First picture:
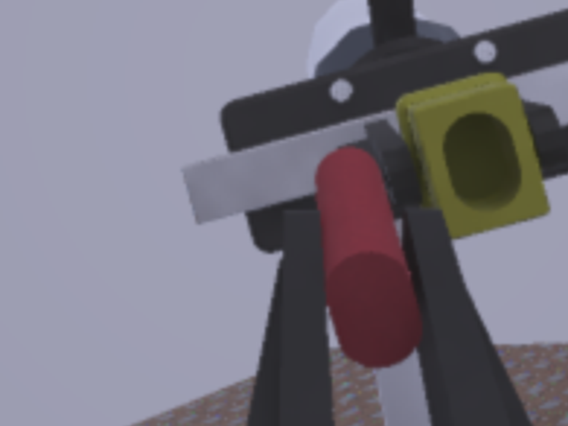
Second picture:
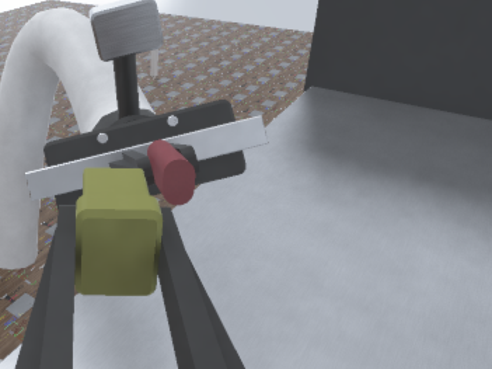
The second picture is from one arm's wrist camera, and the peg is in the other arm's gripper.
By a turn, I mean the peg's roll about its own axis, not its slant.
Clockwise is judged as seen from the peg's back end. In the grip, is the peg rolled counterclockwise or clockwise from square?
Counterclockwise
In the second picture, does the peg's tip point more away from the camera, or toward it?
Toward
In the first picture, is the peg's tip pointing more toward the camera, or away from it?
Away
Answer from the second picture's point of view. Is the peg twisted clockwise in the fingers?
Yes
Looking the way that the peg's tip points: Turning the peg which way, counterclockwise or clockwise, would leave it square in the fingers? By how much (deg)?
15.3° clockwise
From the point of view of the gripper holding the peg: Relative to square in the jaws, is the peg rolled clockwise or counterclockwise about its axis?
Counterclockwise
